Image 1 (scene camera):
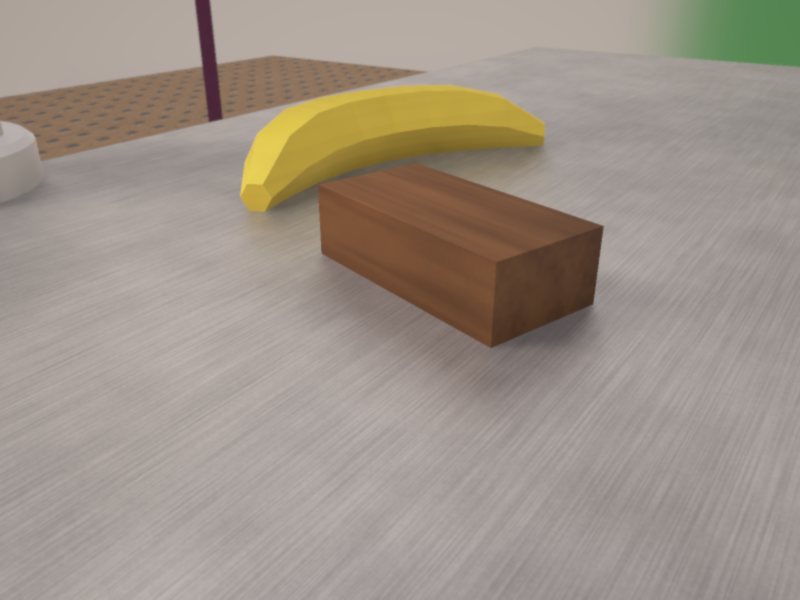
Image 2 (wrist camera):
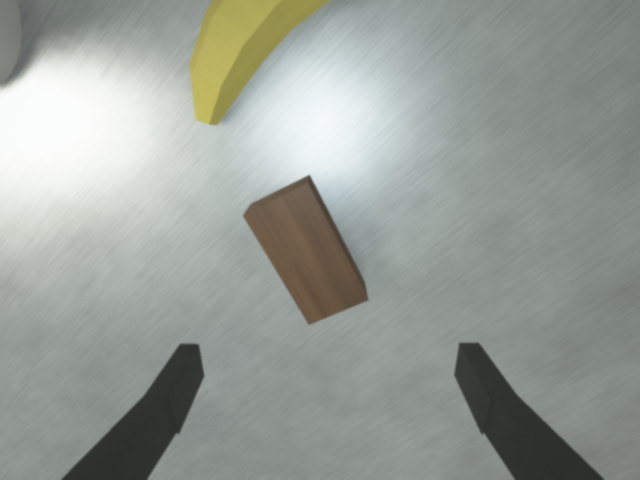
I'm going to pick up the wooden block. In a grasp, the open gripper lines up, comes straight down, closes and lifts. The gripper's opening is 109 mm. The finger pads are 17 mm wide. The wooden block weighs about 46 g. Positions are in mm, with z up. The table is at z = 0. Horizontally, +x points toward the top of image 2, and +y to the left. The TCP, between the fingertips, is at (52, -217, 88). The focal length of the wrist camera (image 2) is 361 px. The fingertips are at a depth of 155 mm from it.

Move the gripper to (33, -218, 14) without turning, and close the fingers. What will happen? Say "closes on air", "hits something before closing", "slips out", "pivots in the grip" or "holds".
slips out
